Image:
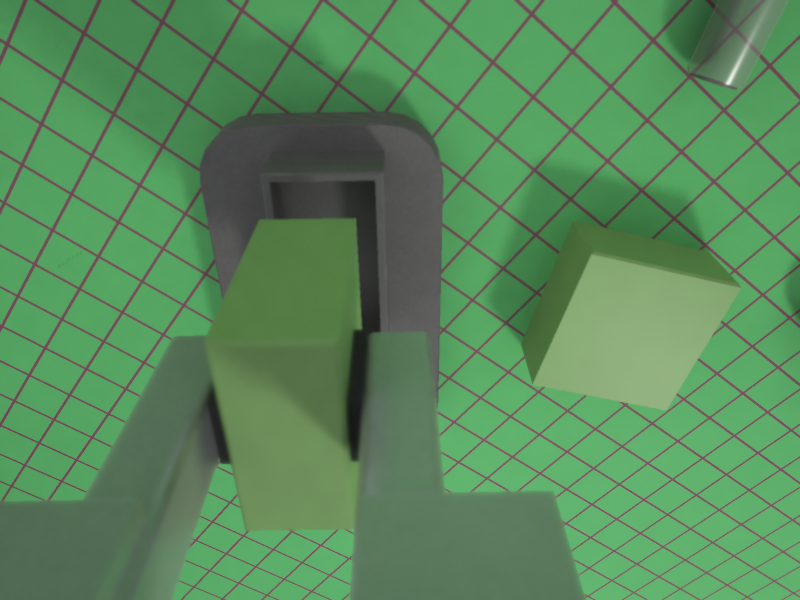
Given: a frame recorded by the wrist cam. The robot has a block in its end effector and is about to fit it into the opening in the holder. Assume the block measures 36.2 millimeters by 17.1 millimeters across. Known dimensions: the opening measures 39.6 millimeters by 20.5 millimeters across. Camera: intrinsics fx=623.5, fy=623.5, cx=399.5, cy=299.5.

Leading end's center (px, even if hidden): [316, 304]
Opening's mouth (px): [329, 271]
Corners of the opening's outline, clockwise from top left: [269, 182], [375, 180], [381, 347], [290, 348]
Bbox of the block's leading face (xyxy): [263, 219, 361, 376]
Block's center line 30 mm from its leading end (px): [294, 407]
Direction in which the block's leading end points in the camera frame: [-0.01, -0.52, 0.85]
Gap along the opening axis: 12.4 mm
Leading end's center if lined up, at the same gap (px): [323, 302]
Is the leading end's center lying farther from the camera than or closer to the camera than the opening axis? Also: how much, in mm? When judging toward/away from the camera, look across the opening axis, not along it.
Farther, 0.7 mm
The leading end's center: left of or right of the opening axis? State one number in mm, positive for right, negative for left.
-1.3
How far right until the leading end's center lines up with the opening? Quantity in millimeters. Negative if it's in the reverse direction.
1.3
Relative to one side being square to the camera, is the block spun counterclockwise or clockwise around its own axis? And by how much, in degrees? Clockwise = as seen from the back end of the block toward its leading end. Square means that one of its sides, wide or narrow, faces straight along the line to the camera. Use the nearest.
Counterclockwise, 15°
